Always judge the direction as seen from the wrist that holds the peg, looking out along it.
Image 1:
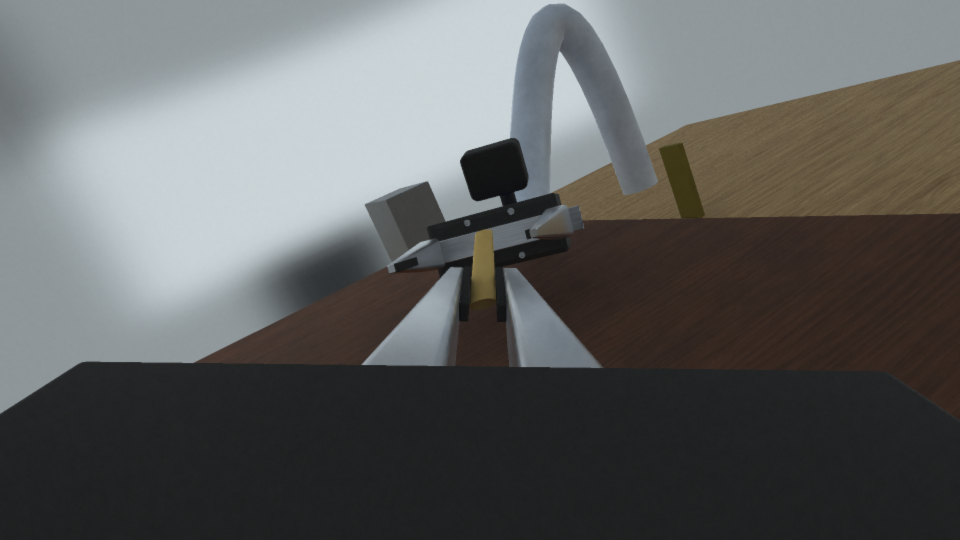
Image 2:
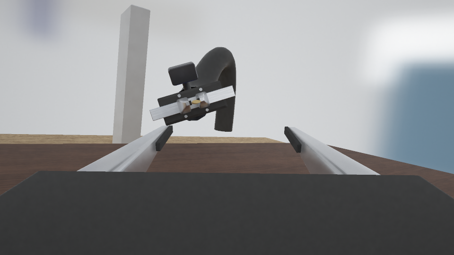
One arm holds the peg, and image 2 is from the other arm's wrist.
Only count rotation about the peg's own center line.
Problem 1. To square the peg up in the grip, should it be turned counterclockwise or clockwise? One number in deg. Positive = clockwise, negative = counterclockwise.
15
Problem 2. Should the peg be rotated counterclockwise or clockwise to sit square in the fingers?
Clockwise
